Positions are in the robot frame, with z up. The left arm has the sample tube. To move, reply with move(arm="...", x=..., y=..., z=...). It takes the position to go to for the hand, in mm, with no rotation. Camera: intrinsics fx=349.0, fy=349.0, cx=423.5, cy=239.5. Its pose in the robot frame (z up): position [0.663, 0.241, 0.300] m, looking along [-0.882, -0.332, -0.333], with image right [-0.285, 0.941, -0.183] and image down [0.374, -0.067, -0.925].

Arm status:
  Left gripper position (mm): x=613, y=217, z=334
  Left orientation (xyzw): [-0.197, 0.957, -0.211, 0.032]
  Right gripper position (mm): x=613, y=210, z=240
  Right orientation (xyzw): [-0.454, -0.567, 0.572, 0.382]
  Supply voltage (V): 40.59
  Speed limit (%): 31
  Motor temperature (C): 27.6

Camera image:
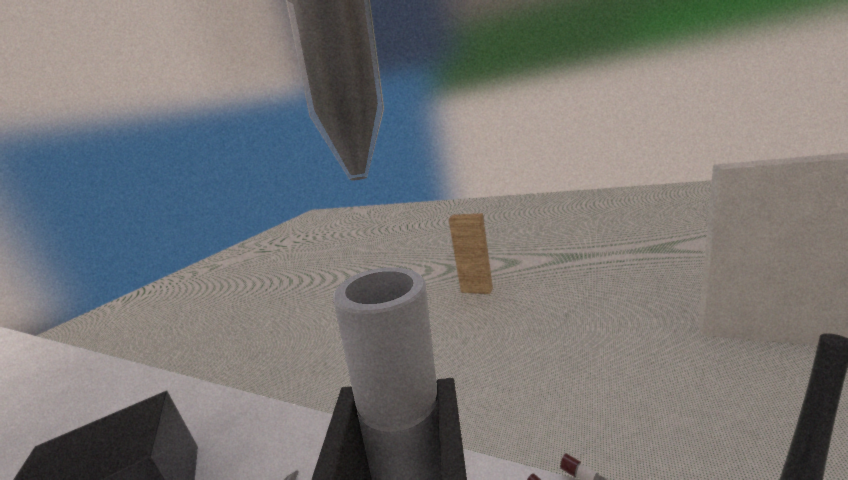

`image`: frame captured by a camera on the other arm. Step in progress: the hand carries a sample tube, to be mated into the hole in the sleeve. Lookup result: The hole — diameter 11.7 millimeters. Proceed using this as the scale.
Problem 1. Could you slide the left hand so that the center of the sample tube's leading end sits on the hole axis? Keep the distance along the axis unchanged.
move(arm="left", x=615, y=218, z=334)
